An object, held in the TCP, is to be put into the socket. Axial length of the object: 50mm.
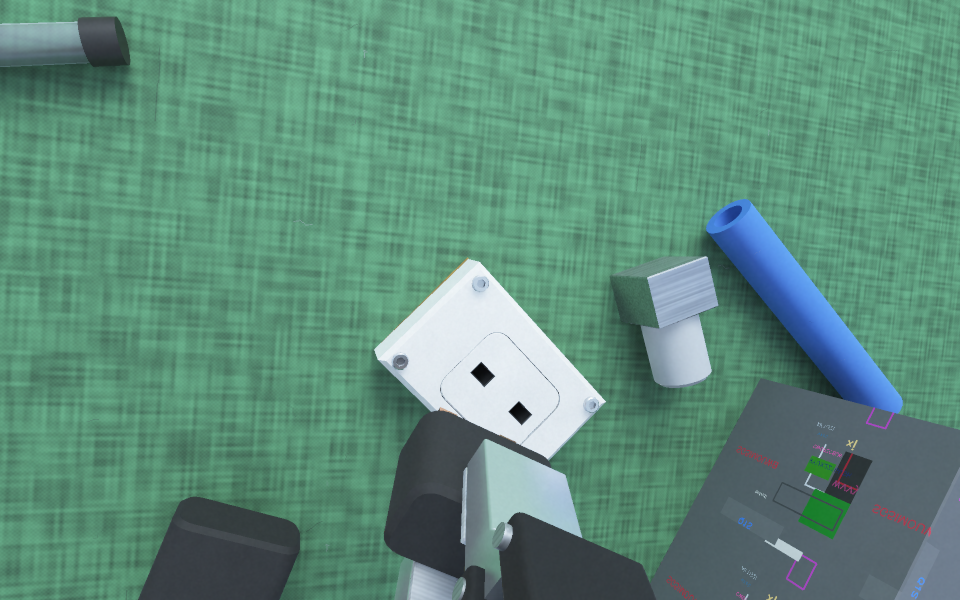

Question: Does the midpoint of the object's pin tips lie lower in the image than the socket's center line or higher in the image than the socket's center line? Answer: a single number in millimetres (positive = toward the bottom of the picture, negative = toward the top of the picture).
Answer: 2.2

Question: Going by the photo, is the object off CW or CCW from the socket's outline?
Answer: It's off 20.5° CCW.

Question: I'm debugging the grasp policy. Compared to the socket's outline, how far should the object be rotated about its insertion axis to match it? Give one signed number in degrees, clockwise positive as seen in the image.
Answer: 20.5°

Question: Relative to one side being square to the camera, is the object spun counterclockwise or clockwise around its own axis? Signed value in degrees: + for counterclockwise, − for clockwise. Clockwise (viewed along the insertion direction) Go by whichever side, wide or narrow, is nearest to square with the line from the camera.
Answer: -28.2

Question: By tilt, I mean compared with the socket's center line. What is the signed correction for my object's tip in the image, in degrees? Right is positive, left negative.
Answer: -13.7°

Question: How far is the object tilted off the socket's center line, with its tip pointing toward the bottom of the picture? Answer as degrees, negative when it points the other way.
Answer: -15.9

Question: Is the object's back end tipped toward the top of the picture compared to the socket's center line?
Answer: no
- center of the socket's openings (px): [501, 394]
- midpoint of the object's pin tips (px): [476, 428]
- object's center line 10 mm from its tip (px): [475, 447]
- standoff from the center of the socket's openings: 28.1 mm
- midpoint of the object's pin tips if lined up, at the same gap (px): [525, 417]
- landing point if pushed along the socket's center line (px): [457, 403]
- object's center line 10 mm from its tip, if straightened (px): [483, 439]
